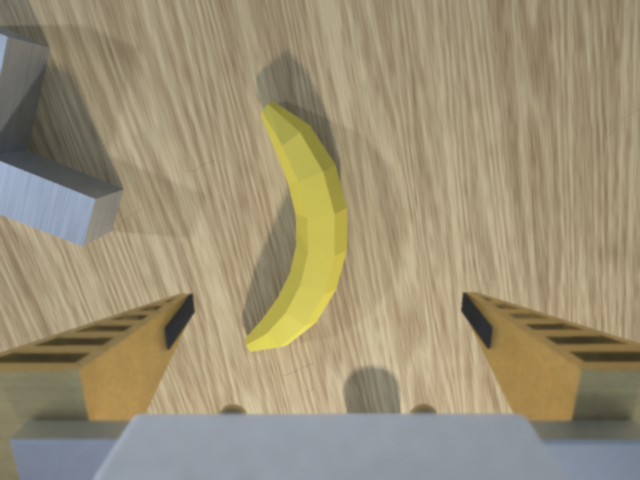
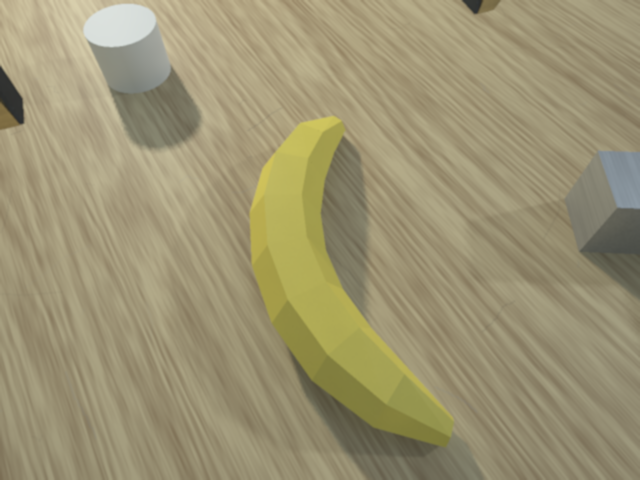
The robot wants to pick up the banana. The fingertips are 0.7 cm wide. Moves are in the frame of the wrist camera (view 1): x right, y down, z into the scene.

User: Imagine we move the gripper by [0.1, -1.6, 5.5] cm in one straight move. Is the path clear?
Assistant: Yes.

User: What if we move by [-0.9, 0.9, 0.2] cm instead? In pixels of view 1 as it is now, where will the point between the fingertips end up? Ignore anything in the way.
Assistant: [302, 326]

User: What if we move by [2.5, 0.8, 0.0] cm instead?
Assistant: [400, 326]
